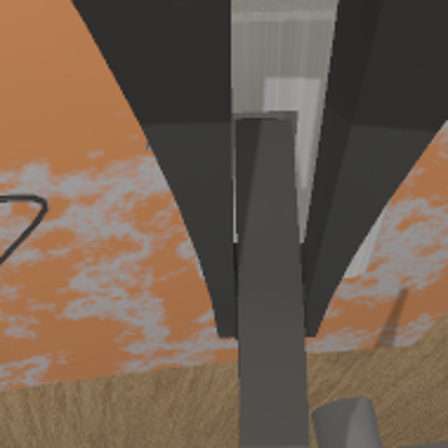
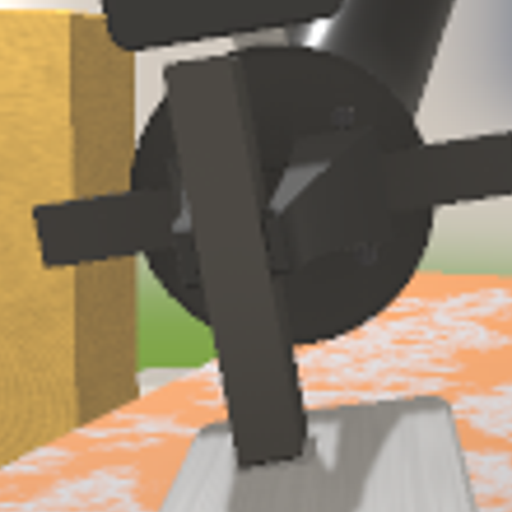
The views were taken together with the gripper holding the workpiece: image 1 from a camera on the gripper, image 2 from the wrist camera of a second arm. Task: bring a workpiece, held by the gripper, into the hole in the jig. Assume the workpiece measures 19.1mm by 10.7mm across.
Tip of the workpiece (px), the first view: (261, 146)
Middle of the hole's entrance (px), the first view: (263, 145)
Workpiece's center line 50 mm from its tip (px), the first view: (269, 373)
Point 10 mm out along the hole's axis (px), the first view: (267, 183)
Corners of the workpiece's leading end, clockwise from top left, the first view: (239, 118), (286, 118), (281, 171), (239, 171)
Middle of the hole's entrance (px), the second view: (277, 453)
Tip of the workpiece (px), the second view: (275, 451)
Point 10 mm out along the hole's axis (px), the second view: (270, 395)
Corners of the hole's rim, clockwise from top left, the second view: (244, 443), (318, 434), (314, 463), (234, 473)
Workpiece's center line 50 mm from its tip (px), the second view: (220, 158)
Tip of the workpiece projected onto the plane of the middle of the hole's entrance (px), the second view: (275, 453)
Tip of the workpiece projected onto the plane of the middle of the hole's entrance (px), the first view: (261, 144)
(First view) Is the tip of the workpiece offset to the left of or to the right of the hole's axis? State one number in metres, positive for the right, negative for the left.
-0.0004
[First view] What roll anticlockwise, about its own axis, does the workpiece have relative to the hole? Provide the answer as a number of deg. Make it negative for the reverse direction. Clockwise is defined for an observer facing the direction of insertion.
-1
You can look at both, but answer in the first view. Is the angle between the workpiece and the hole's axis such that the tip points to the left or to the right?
Right
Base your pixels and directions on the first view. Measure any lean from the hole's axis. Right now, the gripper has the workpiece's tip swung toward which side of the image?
Right
